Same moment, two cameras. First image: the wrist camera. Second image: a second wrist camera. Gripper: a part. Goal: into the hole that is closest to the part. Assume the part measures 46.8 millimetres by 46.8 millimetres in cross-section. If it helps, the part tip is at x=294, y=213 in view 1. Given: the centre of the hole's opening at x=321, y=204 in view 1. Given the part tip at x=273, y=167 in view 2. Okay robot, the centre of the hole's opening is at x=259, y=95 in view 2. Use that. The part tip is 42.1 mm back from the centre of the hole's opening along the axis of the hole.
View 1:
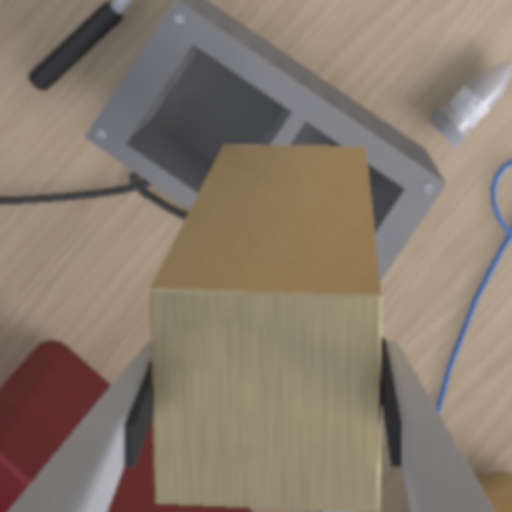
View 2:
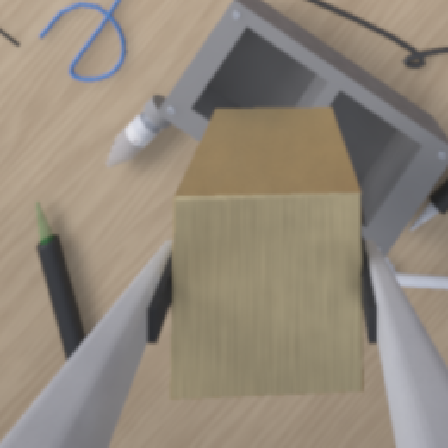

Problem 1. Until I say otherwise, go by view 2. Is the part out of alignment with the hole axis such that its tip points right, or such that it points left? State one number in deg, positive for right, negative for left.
-2

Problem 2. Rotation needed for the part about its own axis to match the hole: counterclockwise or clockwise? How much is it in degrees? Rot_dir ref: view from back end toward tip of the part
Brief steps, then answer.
Across its tip, its midline runs from x=216, y=168 to x=330, y=165
Matched to the hole, that would run from x=226, y=134 to x=320, y=199
So it's rolled about 34° counterclockwise
Final answer: Clockwise, 34 degrees

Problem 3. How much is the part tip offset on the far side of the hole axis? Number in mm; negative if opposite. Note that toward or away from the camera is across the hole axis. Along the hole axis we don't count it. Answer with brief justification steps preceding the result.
View 2: tip at x=273, y=167, hole at x=259, y=95
View 1: tip at x=294, y=213, hole at x=321, y=204
Let g be the gap along the axis, d the offset away from view 2's camera, and s the offset to the right in view 2
s ≈ 12.1 mm
In view 2 it looks 24.9 mm out along the axis: 0.33 g + 0.94 d - 0.07 s = 24.9
In view 1 it looks 2.3 mm out along the axis: 0.38 g - 0.9 d - 0.2 s = 2.3
Solving: g = 42.2 mm, d = 12.6 mm
Final answer: 12.6

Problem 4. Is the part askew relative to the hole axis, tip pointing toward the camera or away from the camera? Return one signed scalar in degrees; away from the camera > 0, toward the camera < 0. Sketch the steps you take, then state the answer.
If it were straight, the part would be seen about 26° from end-on
It's seen about 22° from end-on
Its back end leans 26 - 22 = 4° toward the camera, so its tip points away from the camera
Final answer: 4

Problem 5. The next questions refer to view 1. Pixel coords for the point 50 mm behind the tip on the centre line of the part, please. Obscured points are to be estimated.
x=279, y=314

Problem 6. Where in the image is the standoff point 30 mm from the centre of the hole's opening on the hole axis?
x=322, y=239

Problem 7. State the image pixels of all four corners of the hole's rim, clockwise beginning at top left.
x=305, y=121, x=405, y=189, x=337, y=288, x=238, y=220

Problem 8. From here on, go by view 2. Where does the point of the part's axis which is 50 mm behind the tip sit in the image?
x=270, y=235

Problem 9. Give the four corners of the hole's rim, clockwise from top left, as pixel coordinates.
x=246, y=26, x=329, y=82, x=273, y=164, x=190, y=108

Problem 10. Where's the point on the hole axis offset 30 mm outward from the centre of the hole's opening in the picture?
x=253, y=119

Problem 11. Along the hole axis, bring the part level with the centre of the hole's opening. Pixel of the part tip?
x=279, y=125

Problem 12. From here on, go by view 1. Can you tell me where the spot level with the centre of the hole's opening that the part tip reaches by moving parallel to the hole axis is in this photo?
x=298, y=169

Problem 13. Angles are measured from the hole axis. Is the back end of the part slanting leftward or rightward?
It slants leftward.
